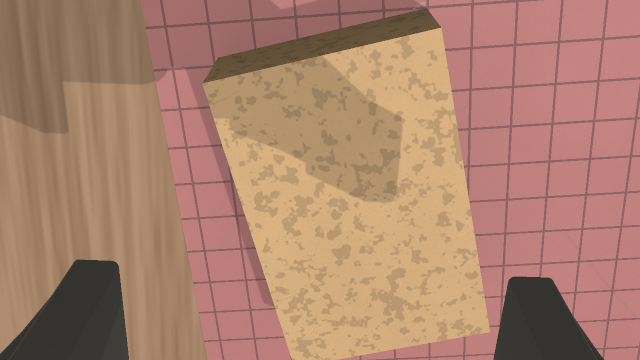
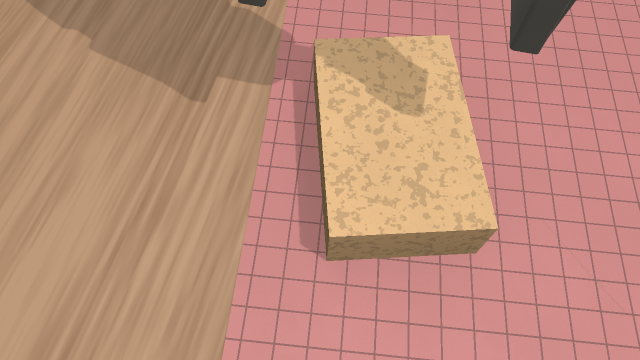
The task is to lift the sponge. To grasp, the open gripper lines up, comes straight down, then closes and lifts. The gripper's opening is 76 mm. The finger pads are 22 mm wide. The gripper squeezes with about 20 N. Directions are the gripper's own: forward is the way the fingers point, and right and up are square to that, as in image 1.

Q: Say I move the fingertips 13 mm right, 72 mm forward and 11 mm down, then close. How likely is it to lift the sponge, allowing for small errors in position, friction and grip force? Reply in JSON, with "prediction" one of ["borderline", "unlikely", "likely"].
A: {"prediction": "likely"}
